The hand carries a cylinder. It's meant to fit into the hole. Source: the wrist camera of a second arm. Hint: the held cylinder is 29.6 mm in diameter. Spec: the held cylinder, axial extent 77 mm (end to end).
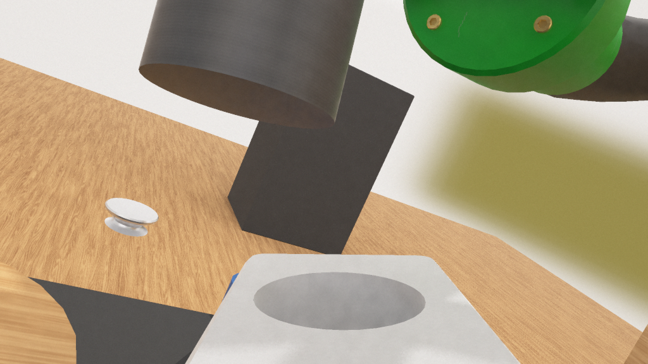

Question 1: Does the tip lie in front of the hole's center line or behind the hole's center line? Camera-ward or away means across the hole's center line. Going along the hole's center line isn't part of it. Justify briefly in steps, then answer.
Tip at (239,100), hole at (339,296)
Gap along the axis ≈ 33.3 mm
Pushed straight in, it lands at (240,313)
Its miss has a component of 16.0 px toward the viewer
Scale that way ≈ 2.08 px/mm
Offset = 16.0 / 2.08 = 7.7 mm
Final answer: in front
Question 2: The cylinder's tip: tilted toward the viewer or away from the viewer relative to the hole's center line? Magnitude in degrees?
toward, 9°
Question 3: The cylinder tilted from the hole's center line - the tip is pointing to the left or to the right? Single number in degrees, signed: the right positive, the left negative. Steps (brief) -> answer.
Tip at (239,100)
10 mm back along its center line: (255,37)
If it were straight, that would be at (239,32)
The difference has a component of 15.5 px to the right
At about 6.67 px/mm, that's 15.5 / 6.67 = 2.3 mm
Its tail end leans asin(2.3 / 10) = 13° that way, so its tip points to the left
Final answer: -13
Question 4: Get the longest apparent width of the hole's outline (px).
172 px
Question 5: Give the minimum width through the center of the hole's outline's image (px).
57 px
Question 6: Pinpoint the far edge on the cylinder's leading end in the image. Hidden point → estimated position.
(245,117)
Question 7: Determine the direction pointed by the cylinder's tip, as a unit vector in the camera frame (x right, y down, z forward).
[-0.23, 0.97, -0.07]
